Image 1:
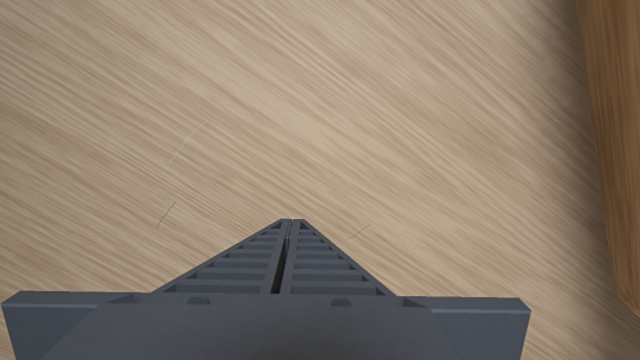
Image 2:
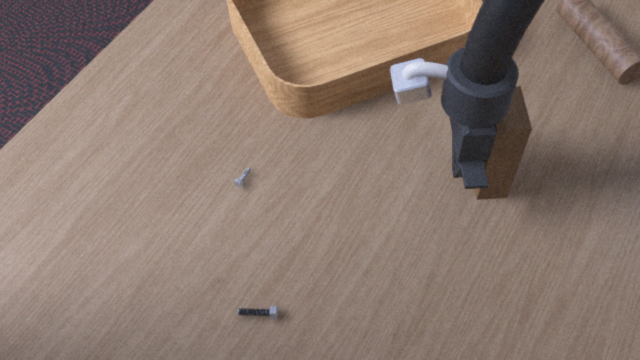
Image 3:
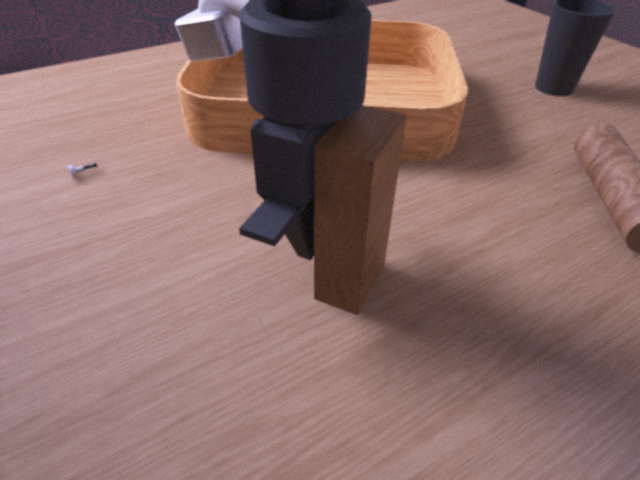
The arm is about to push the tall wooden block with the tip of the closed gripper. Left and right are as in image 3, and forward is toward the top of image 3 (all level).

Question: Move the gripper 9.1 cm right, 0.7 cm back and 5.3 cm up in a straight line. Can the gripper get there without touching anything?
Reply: No
